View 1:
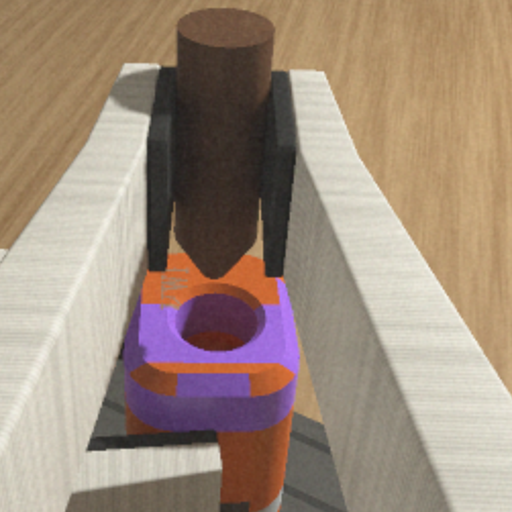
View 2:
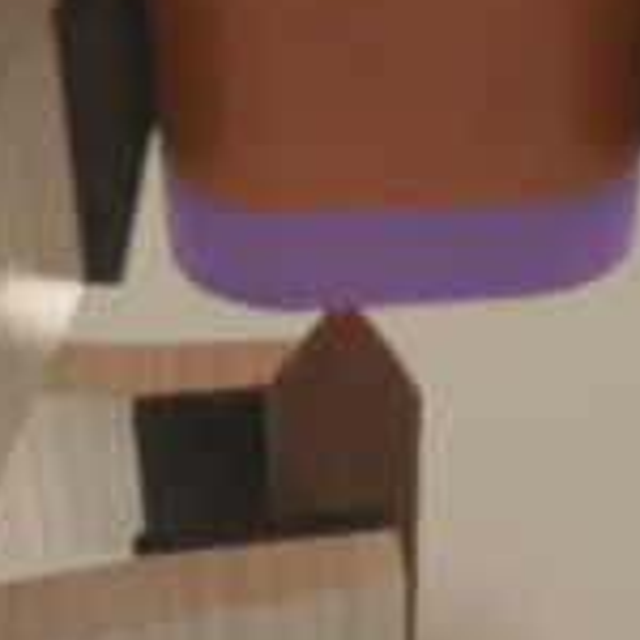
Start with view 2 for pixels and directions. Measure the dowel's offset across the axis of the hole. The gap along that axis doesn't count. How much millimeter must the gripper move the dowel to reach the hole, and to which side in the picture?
2.2 mm to the right
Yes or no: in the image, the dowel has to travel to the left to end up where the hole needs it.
No
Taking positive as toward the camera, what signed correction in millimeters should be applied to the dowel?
-1.1 mm
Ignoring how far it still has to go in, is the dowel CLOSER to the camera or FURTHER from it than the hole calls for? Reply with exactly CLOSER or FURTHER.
CLOSER
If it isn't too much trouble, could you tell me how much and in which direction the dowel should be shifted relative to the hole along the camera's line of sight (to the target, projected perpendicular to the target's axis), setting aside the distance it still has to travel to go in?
1.1 mm away from the camera
